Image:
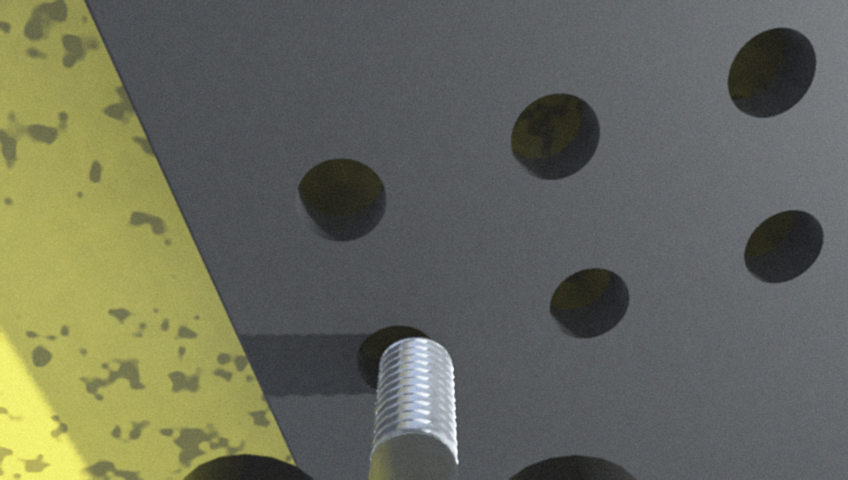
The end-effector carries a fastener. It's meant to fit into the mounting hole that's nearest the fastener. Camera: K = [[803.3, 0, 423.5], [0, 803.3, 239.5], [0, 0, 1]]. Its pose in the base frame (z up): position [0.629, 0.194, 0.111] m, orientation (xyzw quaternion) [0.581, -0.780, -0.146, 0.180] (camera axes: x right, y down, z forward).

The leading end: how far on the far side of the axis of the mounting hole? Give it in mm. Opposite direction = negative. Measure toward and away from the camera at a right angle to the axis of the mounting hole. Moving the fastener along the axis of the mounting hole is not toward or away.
0.9
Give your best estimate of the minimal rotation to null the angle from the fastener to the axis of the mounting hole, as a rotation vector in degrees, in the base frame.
[6, -2, 0]
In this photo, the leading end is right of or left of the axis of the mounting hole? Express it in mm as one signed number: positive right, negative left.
1.8
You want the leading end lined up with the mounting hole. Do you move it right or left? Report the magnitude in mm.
Left, 1.8 mm
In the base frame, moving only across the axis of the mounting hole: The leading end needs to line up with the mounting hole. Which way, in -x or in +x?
+x
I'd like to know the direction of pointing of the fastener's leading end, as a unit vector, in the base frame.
[-0.03, -0.11, -0.99]
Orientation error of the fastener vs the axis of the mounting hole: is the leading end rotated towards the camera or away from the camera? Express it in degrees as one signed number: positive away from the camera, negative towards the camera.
1
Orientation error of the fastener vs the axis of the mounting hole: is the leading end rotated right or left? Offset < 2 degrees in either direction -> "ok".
Right
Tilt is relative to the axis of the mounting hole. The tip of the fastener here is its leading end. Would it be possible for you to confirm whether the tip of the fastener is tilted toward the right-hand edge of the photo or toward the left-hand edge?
It is tilted toward the right-hand edge.
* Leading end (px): [415, 366]
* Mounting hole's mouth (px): [397, 360]
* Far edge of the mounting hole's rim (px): [402, 392]
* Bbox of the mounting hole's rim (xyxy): [356, 325, 437, 393]
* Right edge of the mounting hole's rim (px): [437, 353]
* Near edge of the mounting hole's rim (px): [391, 326]
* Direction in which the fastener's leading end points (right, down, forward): [0.00, -0.44, 0.90]
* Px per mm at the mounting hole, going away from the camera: 7.9
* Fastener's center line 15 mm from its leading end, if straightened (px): [432, 463]
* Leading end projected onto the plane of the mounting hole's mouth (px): [415, 363]
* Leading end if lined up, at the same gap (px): [397, 362]
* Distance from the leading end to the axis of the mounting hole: 2.0 mm
